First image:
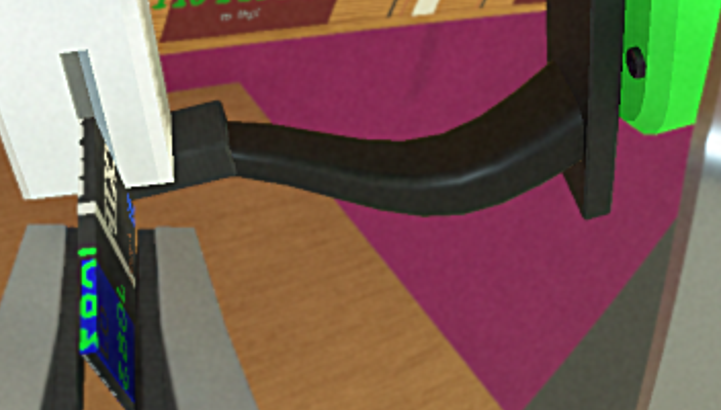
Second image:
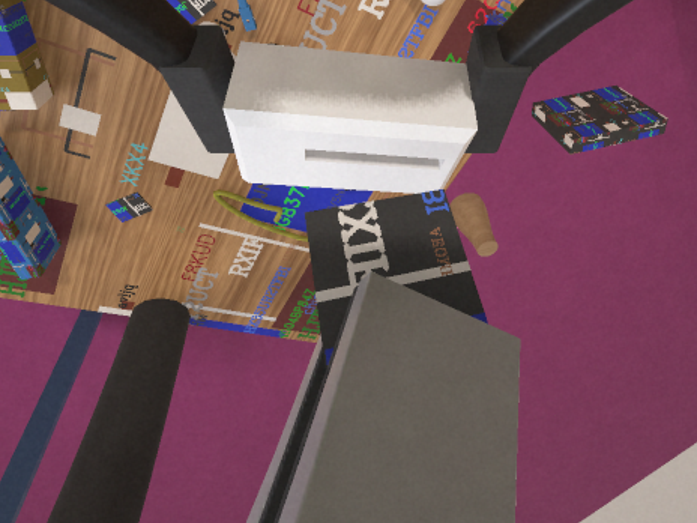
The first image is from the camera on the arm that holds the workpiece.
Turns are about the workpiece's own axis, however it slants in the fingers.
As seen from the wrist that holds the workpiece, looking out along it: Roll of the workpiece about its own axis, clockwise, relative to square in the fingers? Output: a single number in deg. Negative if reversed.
-14
